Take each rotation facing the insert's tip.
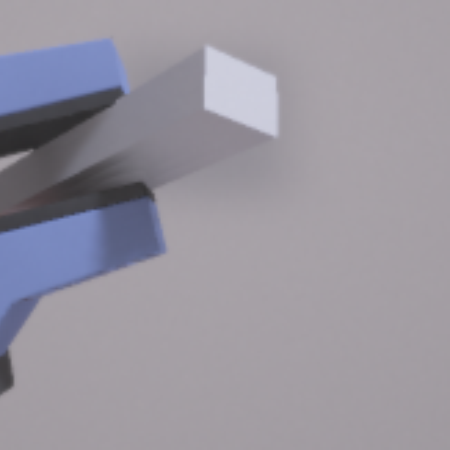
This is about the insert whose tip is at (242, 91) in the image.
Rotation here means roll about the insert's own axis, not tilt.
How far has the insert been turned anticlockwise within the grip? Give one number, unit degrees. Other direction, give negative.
-22
